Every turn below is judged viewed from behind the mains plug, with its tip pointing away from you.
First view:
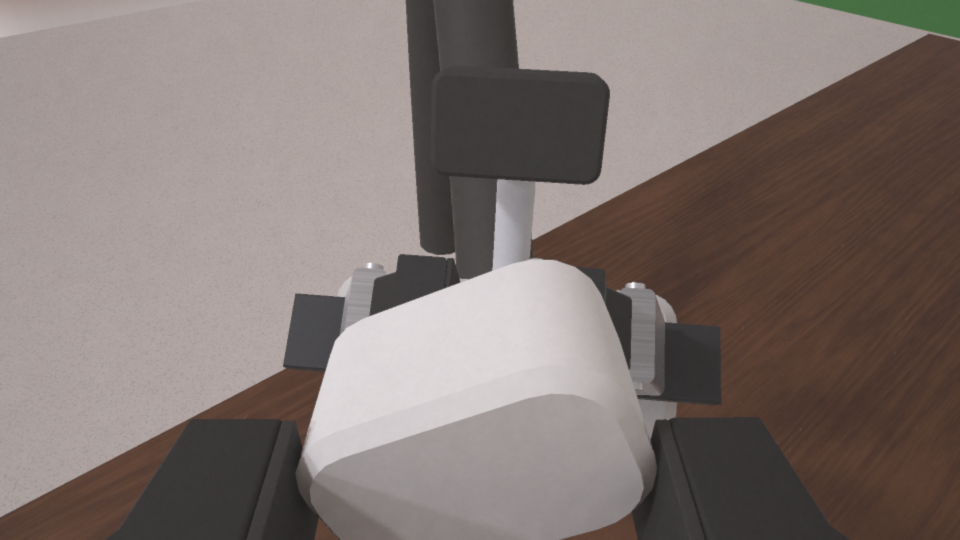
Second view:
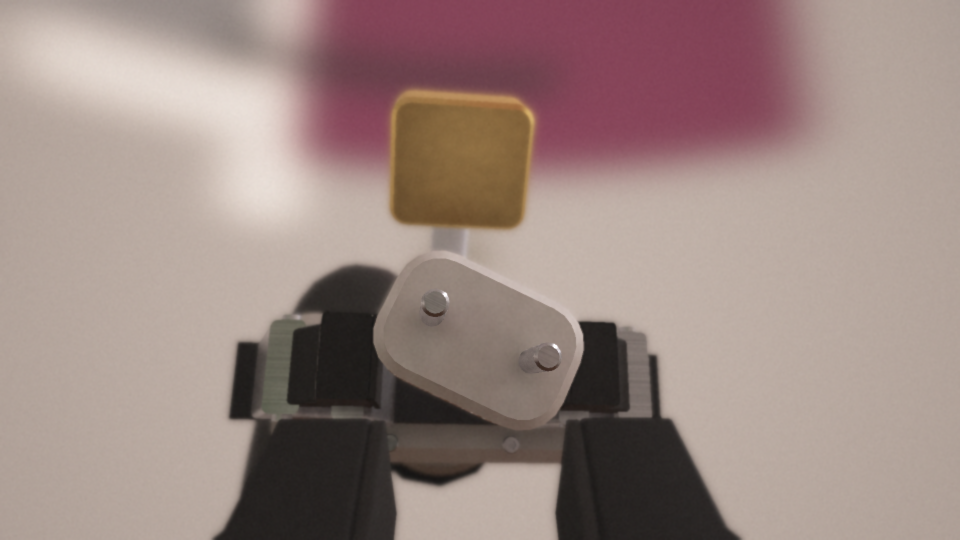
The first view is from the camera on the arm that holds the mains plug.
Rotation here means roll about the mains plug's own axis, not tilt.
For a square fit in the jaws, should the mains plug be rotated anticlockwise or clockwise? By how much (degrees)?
24° clockwise
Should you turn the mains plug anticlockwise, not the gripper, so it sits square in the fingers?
No
